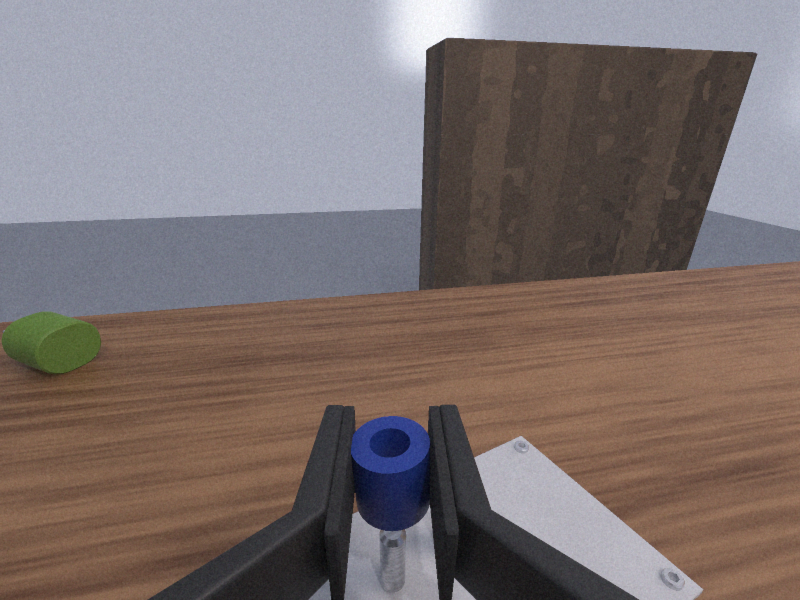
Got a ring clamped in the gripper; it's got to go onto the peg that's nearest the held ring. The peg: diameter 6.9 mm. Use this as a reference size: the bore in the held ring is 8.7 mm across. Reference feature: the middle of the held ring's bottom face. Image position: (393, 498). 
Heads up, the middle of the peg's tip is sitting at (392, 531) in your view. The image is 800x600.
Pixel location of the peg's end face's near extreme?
(392, 539)
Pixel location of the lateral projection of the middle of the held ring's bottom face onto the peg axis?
(392, 488)
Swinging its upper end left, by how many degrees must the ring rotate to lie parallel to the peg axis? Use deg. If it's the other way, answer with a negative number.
-2.8
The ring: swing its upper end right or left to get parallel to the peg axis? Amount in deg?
Right, 2.8 deg
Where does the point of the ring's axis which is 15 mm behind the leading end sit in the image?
(390, 448)
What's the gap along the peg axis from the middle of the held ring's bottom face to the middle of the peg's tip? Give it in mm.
15.3 mm
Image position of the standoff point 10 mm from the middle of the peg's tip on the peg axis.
(392, 503)
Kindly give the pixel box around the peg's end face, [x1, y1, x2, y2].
[384, 523, 401, 539]
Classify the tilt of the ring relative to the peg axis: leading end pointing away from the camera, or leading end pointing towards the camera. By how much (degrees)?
Towards, 0.5 deg
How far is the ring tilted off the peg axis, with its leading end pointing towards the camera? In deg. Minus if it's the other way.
0.5
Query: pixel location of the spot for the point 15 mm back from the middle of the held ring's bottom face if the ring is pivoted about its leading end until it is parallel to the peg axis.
(393, 448)
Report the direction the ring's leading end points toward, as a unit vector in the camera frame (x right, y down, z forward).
[0.04, 0.91, 0.42]
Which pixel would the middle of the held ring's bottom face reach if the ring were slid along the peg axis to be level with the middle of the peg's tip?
(393, 542)
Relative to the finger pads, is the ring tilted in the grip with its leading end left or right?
Right
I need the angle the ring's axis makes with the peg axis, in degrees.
2.8 deg
